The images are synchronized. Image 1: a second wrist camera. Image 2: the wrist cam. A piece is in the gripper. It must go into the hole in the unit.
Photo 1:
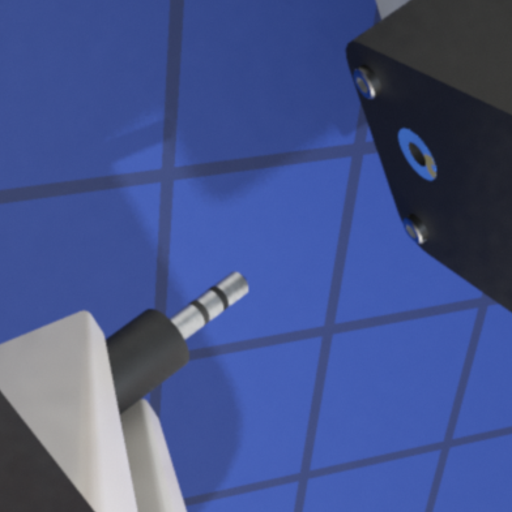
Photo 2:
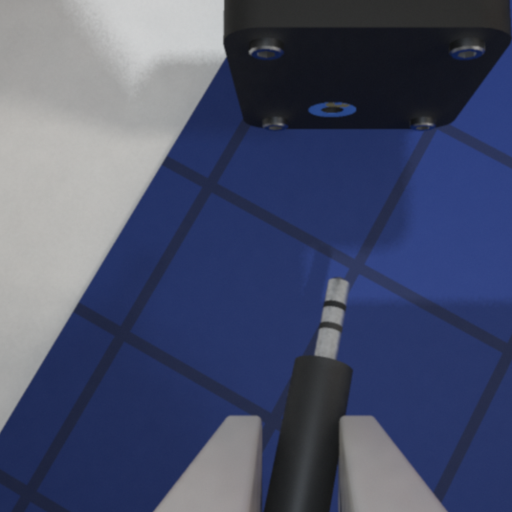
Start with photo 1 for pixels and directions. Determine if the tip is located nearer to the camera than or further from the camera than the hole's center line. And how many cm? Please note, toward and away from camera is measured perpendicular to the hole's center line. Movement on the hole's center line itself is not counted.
0.1 cm further
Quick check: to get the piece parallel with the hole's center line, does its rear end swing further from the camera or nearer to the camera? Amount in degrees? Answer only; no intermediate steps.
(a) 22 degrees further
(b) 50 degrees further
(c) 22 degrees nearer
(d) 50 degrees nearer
a
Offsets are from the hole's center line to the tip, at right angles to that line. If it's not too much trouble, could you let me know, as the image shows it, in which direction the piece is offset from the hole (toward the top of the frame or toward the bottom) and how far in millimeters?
Toward the bottom of the frame, 1 mm
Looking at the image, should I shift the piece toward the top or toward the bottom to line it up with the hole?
Shift it toward the top of the image.
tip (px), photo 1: (241, 280)
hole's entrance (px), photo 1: (417, 154)
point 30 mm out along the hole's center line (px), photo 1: (225, 284)
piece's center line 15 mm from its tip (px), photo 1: (159, 341)
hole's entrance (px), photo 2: (332, 109)
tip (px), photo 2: (339, 280)
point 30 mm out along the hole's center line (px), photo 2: (333, 293)
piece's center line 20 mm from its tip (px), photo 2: (316, 405)
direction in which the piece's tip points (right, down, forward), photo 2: [0.19, -0.86, 0.48]
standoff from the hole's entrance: 2.8 cm
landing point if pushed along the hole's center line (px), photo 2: (338, 109)
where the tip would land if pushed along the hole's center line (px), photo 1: (419, 160)
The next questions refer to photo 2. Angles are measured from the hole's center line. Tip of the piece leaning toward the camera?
No
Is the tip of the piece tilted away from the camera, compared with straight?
Yes
